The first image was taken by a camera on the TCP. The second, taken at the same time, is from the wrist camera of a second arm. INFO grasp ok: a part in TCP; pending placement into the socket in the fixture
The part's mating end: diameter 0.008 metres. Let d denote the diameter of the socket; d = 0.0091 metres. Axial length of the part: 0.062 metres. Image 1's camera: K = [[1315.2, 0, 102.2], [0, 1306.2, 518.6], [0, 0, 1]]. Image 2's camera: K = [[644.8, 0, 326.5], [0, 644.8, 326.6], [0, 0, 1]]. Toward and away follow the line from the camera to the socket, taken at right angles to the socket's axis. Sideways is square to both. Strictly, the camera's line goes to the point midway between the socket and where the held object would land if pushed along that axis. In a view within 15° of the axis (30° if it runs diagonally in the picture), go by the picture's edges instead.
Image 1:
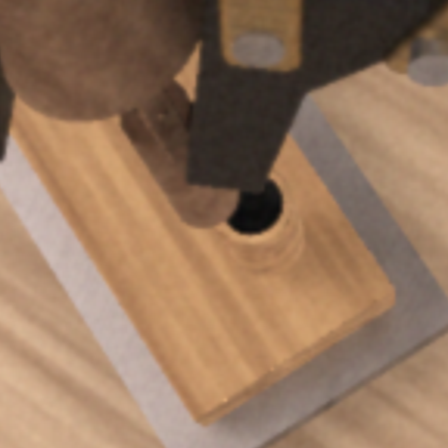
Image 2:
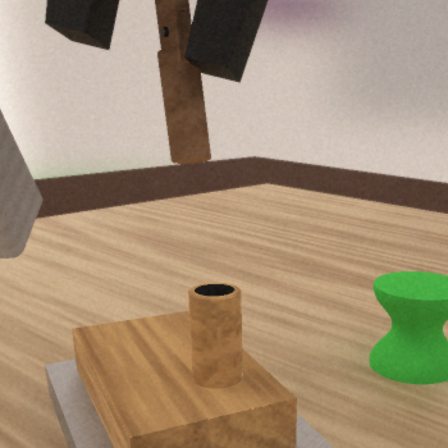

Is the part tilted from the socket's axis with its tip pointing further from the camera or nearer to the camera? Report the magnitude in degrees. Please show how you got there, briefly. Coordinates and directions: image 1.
Tip at (207, 200)
30 mm back along its center line: (125, 63)
If it were straight, that would be at (164, 121)
The difference has a component of 73.9 px further from the camera
At about 9.48 px/mm, that's 73.9 / 9.48 = 7.8 mm
Its tail end leans asin(7.8 / 30) = 15° that way, so its tip points nearer to the camera
Answer: nearer, 15 degrees

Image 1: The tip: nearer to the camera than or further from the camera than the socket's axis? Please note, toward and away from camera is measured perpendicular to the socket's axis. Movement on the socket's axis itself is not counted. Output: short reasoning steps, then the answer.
Image 1: tip at (207, 200), socket at (252, 204)
Image 2: tip at (191, 160), socket at (214, 289)
Let g be the gap along the axis, d the offset away from image 1's camera, and s the offset to the right in image 1
s ≈ -5.0 mm
In image 1 it looks 2.7 mm out along the axis: 0.28 g + 0.96 d + 0.04 s = 2.7
In image 2 it looks 26.1 mm out along the axis: 0.95 g + 0.3 d + 0.07 s = 26.1
Solving: g = 29.6 mm, d = -5.6 mm
Answer: nearer

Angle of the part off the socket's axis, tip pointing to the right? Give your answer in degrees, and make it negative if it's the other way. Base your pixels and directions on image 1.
2
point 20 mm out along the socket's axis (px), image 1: (234, 164)
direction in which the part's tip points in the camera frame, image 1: [0.35, 0.25, 0.90]
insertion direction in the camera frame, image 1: [0.22, 0.03, 0.97]
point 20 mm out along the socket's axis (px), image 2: (211, 202)
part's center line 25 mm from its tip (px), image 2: (175, 30)
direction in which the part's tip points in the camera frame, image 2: [0.10, 0.98, 0.14]
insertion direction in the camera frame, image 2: [-0.03, 0.93, 0.37]
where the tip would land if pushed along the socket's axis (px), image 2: (198, 299)
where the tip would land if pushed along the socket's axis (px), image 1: (237, 254)

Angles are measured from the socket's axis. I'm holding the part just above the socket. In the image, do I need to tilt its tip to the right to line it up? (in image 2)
No
